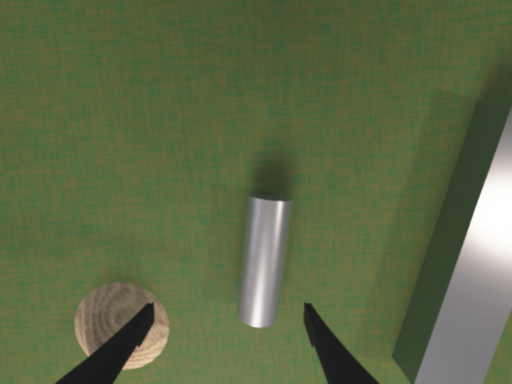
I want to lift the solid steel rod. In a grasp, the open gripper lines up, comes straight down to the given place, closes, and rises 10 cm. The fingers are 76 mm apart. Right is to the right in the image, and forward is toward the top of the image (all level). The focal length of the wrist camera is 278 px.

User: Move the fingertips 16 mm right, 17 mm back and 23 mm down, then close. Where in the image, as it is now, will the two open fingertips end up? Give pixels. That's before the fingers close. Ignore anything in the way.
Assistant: (195, 316) and (322, 316)

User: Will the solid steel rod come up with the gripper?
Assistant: No.

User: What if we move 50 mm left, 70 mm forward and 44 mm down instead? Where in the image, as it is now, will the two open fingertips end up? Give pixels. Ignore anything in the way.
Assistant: (93, 169) and (214, 170)

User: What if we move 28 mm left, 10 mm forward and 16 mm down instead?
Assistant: (111, 280) and (248, 280)
